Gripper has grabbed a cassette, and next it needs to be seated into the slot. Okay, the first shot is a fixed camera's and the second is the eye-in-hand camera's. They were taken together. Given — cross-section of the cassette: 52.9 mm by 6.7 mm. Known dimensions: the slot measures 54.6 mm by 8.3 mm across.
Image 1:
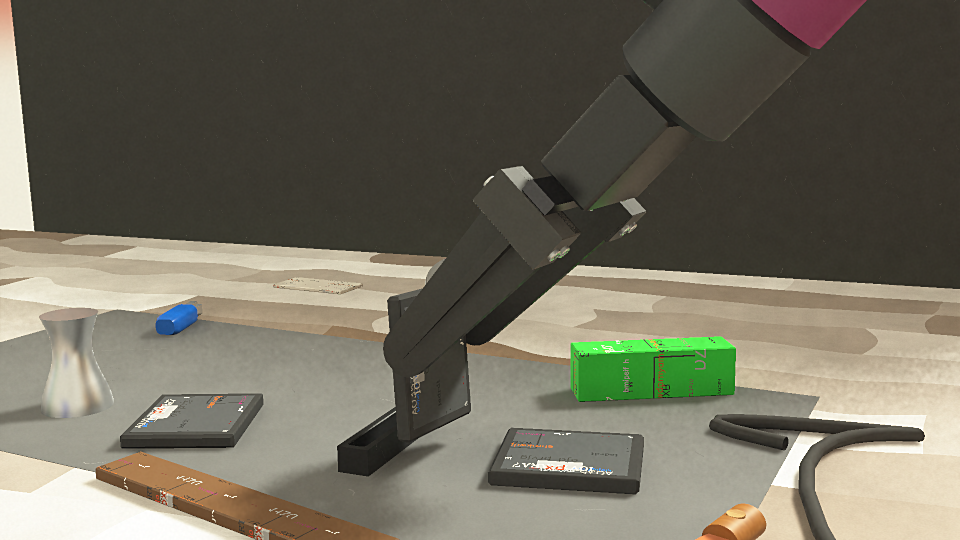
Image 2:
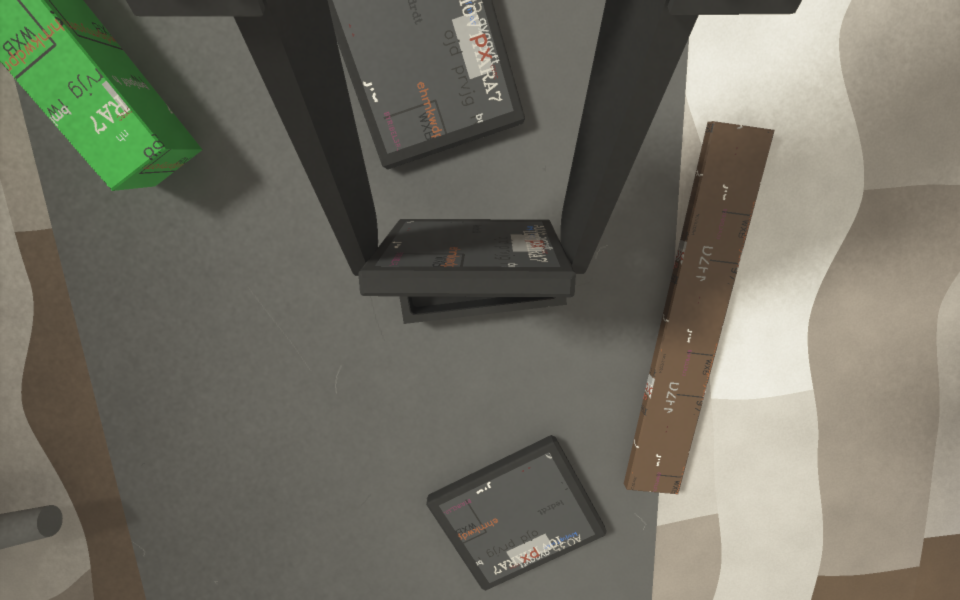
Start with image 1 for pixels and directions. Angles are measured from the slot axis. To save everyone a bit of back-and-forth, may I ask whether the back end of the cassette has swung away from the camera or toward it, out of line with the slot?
Away
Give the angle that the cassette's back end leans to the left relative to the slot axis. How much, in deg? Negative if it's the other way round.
+3
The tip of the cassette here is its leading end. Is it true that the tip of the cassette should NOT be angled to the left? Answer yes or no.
no
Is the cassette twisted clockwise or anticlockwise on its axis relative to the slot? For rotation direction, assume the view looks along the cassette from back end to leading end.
Clockwise
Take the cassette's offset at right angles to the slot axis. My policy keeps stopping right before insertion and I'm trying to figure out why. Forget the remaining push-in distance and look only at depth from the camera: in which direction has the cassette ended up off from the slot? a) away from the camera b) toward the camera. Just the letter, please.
b
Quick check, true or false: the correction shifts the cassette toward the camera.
False
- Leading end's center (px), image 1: (436, 427)
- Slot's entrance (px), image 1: (385, 424)
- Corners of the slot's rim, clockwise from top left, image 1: (347, 444), (404, 405), (420, 407), (364, 446)
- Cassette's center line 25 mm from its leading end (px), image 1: (432, 371)
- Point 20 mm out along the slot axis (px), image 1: (384, 382)
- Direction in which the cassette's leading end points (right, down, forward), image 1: [0.07, 0.99, 0.10]
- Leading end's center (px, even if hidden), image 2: (474, 227)
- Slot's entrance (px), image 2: (483, 295)
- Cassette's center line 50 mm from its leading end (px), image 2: (468, 270)
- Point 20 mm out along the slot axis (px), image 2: (485, 310)
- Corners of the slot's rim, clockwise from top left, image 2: (407, 293), (556, 275), (557, 297), (411, 314)
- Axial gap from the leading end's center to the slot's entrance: 1.9 mm
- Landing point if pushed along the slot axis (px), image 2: (474, 227)
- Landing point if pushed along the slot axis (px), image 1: (436, 431)
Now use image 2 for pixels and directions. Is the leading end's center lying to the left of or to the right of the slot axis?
Left
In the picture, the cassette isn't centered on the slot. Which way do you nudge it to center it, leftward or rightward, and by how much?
Rightward, 3.3 mm
